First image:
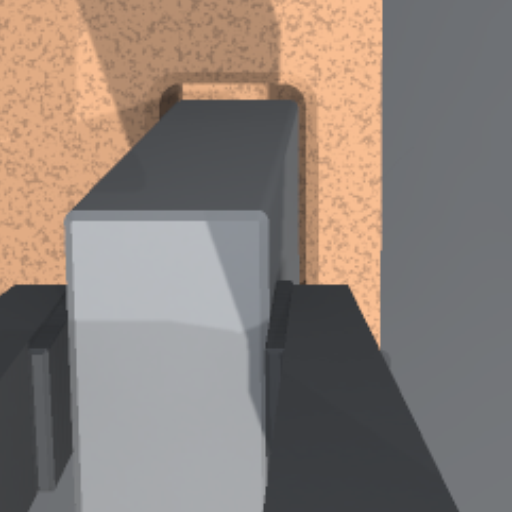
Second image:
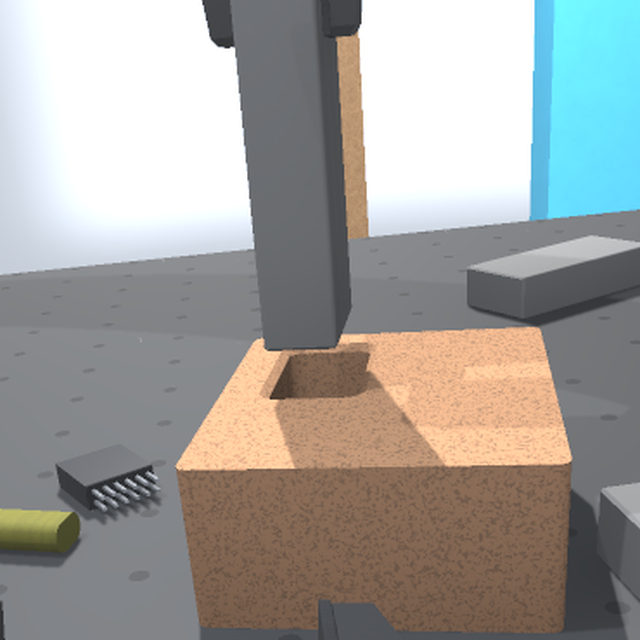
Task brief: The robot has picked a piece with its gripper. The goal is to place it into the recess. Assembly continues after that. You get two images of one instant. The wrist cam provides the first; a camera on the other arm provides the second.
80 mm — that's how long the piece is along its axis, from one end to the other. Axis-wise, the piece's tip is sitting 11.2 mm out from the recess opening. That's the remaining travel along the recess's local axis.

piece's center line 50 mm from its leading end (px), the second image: (294, 122)
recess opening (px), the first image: (233, 213)
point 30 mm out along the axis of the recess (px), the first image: (215, 260)
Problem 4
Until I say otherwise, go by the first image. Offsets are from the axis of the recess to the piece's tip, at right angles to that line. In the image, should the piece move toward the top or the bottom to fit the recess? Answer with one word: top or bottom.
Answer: bottom
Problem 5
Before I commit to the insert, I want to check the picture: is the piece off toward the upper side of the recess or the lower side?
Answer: It's off toward the upper side in the picture.
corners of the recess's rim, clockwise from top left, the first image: (157, 85), (305, 85), (306, 338), (163, 338)
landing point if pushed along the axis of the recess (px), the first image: (243, 204)
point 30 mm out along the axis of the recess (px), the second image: (312, 254)
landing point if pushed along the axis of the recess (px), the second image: (313, 371)
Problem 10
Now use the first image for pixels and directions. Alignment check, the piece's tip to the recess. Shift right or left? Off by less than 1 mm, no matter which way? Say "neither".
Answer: left
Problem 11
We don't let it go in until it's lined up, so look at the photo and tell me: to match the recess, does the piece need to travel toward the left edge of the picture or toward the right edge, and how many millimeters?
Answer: Toward the left edge, 1.7 mm
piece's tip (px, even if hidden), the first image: (238, 219)
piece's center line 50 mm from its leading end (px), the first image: (203, 314)
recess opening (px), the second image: (321, 368)
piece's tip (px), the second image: (310, 329)
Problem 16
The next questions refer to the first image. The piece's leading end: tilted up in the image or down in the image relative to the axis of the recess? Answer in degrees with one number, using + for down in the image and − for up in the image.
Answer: 0
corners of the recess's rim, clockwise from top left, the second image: (290, 347), (370, 344), (357, 394), (264, 396)
